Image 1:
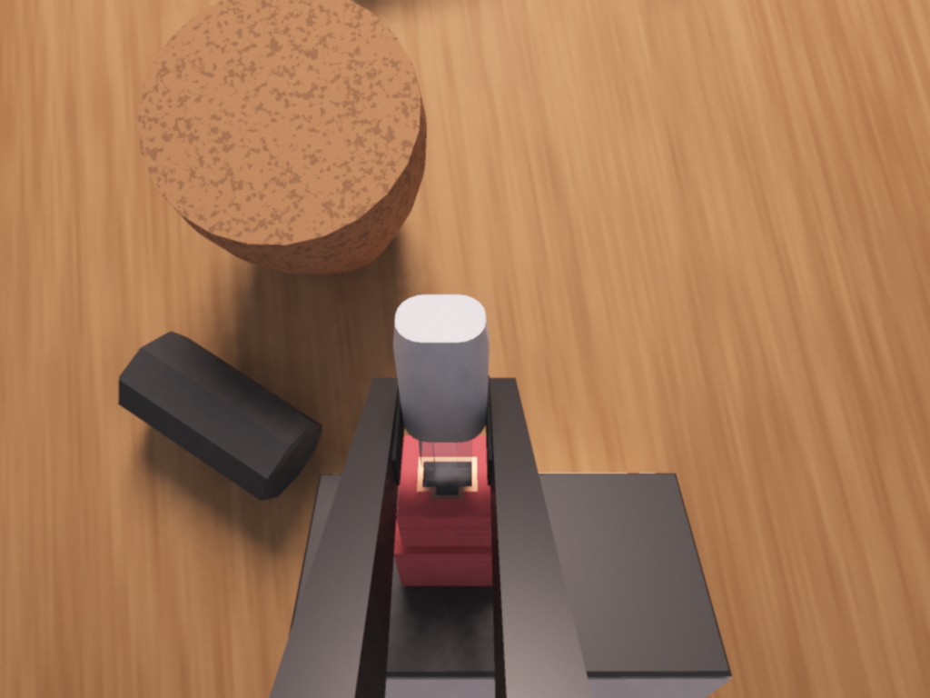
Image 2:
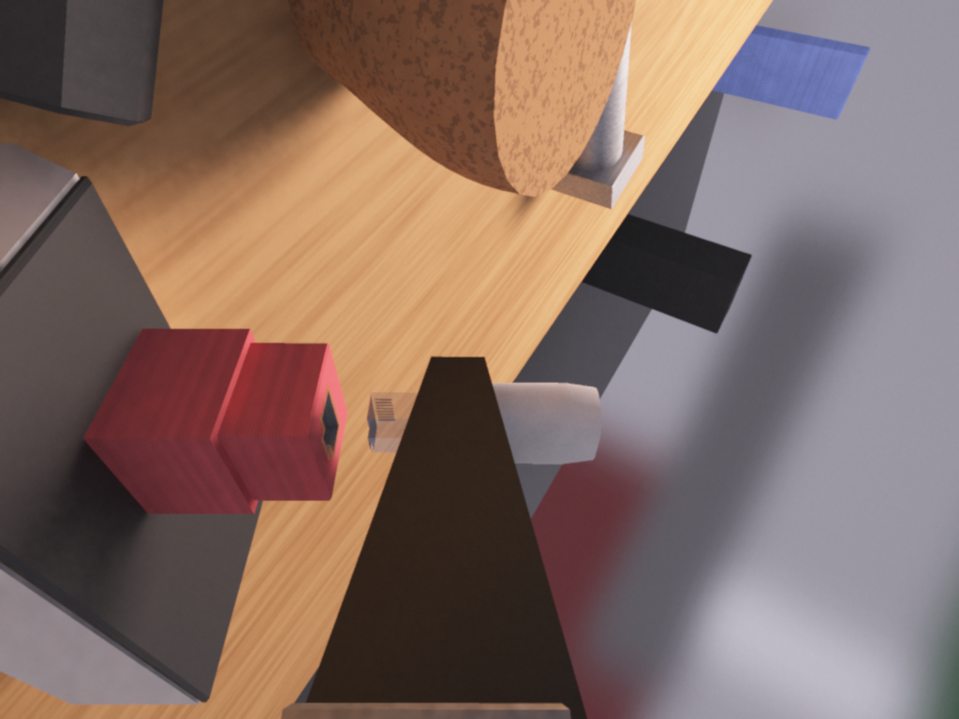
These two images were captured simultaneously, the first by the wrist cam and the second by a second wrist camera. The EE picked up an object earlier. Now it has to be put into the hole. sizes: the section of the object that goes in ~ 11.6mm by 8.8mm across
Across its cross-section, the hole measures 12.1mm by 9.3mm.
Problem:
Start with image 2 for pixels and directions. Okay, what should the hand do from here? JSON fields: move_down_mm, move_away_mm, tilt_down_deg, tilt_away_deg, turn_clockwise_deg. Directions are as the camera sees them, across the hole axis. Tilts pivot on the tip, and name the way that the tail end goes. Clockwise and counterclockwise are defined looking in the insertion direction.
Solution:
{"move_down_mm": 0.0, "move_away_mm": 0.0, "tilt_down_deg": 0, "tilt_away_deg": 0, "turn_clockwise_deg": 0}
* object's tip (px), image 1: (446, 455)
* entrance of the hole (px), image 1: (447, 473)
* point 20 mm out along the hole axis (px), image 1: (444, 427)
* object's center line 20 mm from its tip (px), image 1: (444, 404)
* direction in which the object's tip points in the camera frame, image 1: [0.00, 0.67, 0.74]
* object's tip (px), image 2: (372, 422)
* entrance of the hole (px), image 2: (330, 422)
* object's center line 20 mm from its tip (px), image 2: (470, 423)
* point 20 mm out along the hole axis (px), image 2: (428, 422)
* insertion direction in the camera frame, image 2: [-1.00, 0.00, 0.00]
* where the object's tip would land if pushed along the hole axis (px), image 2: (330, 422)
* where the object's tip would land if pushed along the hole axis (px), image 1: (447, 473)
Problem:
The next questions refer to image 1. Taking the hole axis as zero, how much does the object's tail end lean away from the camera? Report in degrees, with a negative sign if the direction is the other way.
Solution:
0.0
